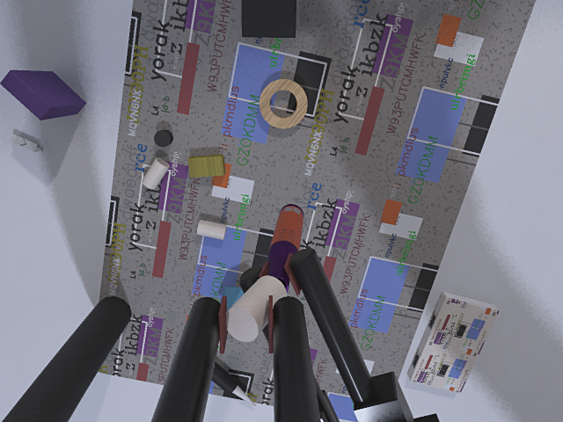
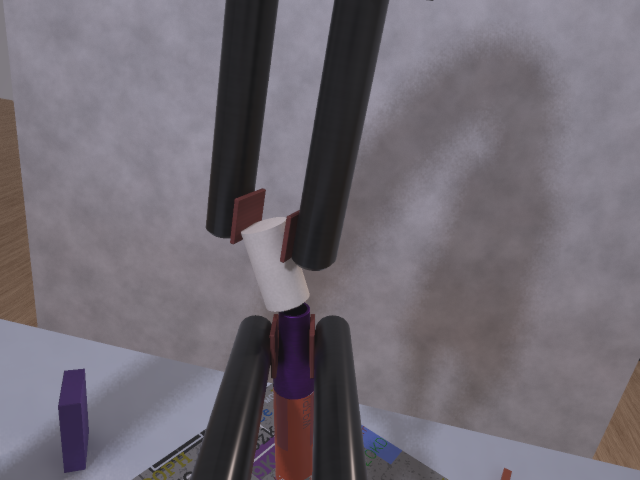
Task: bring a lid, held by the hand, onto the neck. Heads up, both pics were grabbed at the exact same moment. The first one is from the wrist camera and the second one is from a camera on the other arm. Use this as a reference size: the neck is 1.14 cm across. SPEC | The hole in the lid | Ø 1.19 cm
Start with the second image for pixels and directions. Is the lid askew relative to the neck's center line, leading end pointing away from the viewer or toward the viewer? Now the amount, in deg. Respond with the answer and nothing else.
9° toward
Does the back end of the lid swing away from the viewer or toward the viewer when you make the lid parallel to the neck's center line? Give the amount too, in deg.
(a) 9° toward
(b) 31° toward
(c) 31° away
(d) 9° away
a
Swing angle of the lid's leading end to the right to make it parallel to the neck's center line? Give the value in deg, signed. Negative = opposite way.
-16
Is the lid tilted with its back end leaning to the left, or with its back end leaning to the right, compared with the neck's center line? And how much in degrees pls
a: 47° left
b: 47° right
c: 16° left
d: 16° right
c
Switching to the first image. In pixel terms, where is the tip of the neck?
[276, 287]
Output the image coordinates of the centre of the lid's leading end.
[271, 290]
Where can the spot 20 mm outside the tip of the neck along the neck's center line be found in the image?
[271, 311]
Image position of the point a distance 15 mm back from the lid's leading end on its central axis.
[256, 307]
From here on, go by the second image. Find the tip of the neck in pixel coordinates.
[294, 308]
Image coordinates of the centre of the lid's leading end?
[288, 301]
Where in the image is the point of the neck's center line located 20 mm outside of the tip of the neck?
[294, 258]
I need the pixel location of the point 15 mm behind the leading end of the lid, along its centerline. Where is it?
[275, 263]
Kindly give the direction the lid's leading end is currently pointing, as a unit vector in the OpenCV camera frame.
[0.27, 0.92, 0.28]
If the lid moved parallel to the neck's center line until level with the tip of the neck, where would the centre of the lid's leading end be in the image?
[288, 307]
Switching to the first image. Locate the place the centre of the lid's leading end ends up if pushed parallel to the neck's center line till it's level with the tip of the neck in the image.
[271, 287]
